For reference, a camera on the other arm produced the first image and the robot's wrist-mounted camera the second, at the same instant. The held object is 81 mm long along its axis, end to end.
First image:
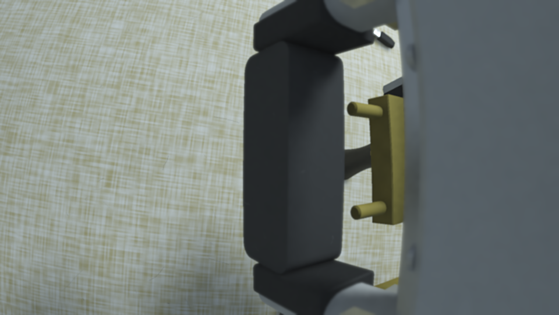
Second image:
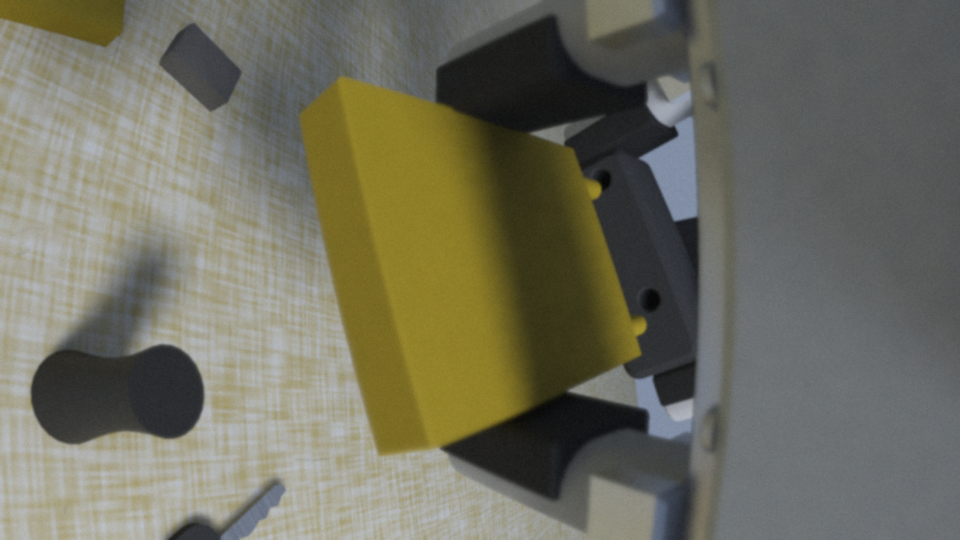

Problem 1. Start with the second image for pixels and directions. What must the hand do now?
Roll the held object 3.4° counterclockwise, as seen from its tail end. Shift the held object 4.6 mm toward the top of the picture and 2.2 mm to the far side. Then slide it straight in.

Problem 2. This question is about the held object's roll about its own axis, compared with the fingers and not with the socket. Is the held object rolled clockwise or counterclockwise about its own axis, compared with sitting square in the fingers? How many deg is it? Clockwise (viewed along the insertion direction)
counterclockwise, 19.5°
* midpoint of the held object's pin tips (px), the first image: (353, 160)
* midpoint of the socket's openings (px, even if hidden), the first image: (328, 177)
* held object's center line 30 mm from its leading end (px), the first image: (402, 159)
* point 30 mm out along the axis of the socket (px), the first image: (386, 173)
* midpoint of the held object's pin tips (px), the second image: (615, 255)
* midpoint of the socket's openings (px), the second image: (624, 238)
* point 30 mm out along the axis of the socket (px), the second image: (574, 233)
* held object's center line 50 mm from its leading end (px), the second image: (498, 257)
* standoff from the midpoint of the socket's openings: 11.5 mm
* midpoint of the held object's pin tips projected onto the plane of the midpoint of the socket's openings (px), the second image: (631, 255)
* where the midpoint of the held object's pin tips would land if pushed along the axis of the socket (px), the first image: (328, 160)
